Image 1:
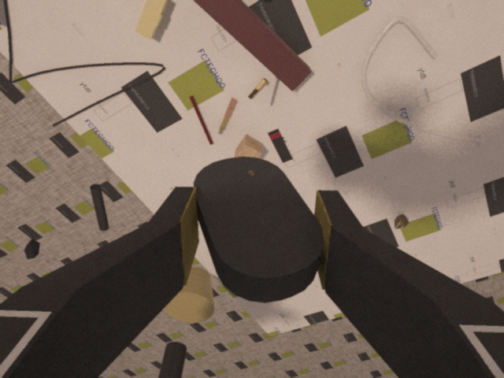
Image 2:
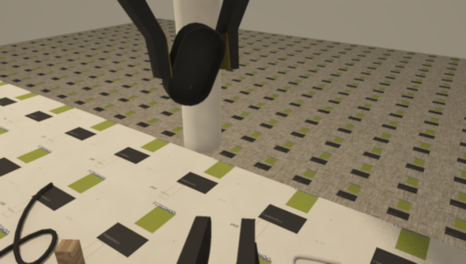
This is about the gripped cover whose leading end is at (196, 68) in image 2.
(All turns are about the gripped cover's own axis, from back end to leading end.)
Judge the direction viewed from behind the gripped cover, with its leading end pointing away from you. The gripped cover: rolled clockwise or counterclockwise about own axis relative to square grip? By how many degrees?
counterclockwise, 22°

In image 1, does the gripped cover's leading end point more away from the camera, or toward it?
away

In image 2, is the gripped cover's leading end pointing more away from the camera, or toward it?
toward
